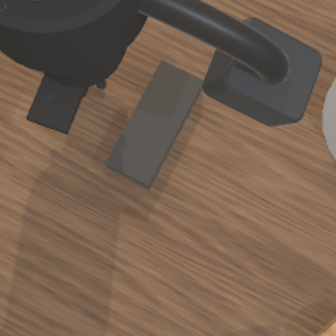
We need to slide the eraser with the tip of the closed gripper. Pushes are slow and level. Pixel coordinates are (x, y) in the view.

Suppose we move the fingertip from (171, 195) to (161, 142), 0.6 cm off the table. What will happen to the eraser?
It slides, and turns clockwise by about 10° (seen from above).
